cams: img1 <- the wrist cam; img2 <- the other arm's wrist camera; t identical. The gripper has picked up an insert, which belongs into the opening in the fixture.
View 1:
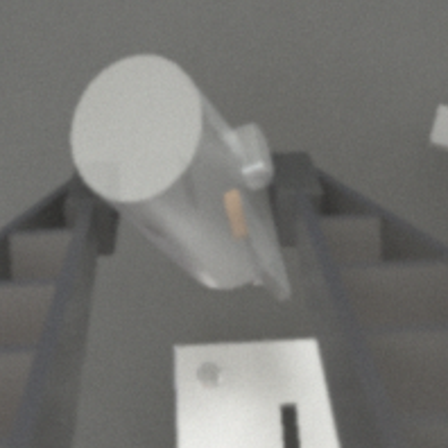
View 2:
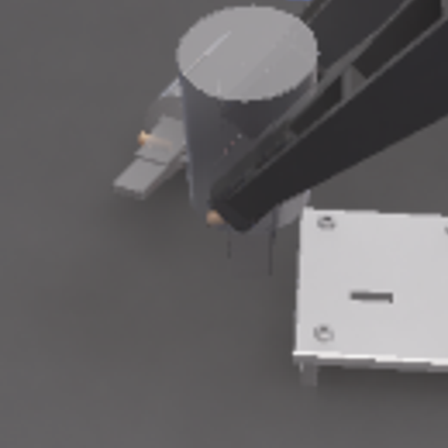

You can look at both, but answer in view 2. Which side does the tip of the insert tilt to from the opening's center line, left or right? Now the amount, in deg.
0°

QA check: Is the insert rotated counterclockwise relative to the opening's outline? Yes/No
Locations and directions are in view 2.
Yes

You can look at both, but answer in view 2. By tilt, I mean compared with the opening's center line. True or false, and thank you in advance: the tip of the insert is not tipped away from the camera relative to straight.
False

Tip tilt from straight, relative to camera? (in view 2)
20° away from the camera.

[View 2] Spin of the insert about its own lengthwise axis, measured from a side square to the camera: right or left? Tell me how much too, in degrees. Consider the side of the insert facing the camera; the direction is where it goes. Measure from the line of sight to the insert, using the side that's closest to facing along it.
Can't tell exactly from this view: somewhere between 0° and 33° right. I'd look again from closer, or from another side.

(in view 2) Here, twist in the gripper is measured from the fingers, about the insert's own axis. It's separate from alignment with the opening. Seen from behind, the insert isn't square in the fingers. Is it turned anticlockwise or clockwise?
anticlockwise

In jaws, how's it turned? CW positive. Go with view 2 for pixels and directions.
-10°

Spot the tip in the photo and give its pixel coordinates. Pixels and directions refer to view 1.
(281, 278)

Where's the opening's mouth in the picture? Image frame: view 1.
(290, 431)

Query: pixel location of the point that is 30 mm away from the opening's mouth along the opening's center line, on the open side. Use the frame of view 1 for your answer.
(301, 379)

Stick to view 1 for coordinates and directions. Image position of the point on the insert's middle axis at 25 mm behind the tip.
(230, 225)

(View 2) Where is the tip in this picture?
(250, 275)

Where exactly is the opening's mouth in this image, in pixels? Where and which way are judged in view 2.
(371, 296)

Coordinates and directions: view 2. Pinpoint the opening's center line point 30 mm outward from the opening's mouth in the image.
(388, 163)

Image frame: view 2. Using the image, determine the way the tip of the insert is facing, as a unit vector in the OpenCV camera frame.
[0.04, 0.41, 0.91]

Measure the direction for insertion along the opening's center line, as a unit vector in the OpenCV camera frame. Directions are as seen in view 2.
[-0.01, 0.70, 0.72]

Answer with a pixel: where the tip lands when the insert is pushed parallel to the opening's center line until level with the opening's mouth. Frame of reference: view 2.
(250, 289)

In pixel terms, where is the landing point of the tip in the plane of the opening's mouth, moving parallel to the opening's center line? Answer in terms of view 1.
(280, 285)

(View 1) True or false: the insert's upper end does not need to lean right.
false

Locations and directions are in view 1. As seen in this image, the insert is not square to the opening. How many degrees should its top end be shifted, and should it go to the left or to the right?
20 degrees, to the right

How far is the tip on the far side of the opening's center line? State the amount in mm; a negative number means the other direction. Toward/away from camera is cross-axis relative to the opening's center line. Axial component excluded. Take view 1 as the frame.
+23.2
